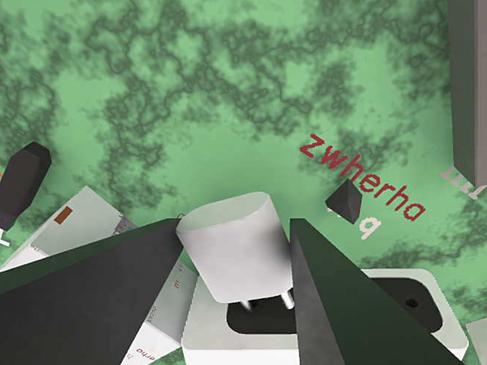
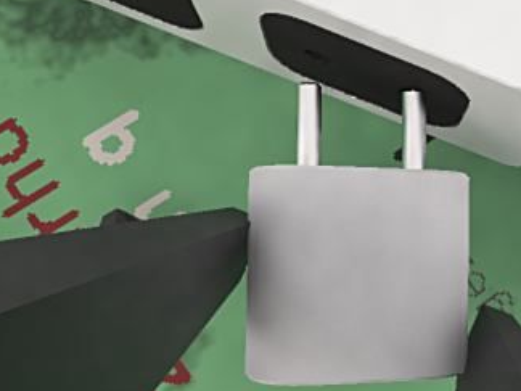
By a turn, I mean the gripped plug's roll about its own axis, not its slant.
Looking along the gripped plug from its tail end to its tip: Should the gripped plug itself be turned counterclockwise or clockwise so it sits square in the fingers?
counterclockwise
